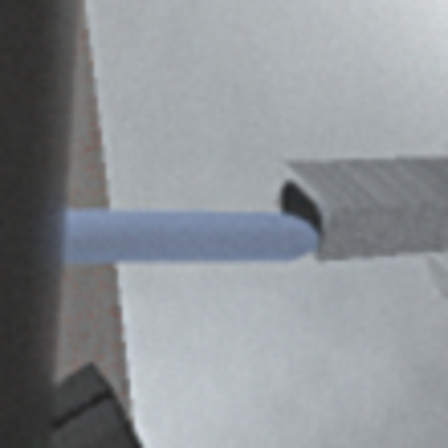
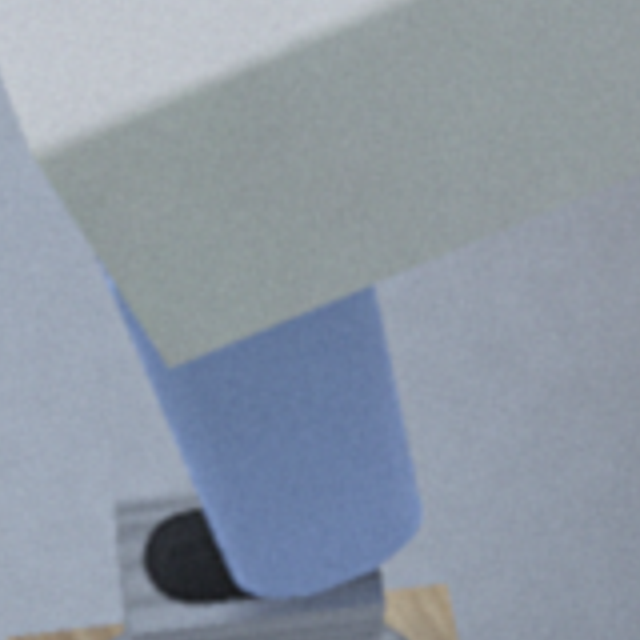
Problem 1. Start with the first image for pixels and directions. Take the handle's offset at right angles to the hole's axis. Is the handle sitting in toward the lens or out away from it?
in
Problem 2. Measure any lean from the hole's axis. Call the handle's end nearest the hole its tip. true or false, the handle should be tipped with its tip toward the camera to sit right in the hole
false
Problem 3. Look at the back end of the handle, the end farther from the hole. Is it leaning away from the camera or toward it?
Away
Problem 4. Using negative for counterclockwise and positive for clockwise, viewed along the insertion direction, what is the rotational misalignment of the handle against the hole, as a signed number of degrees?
-12°
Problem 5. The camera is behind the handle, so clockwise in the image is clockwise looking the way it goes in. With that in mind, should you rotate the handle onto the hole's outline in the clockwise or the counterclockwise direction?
Rotate it in the clockwise direction.
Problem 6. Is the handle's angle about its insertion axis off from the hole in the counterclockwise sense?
Yes.
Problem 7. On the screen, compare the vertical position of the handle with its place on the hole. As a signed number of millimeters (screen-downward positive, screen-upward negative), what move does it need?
-3.9 mm
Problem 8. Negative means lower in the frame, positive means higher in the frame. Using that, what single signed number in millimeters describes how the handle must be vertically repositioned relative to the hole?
+3.9 mm
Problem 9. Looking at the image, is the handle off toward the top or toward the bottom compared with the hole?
It's off toward the bottom of the image.
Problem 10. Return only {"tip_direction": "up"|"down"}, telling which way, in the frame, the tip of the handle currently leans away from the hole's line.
{"tip_direction": "down"}
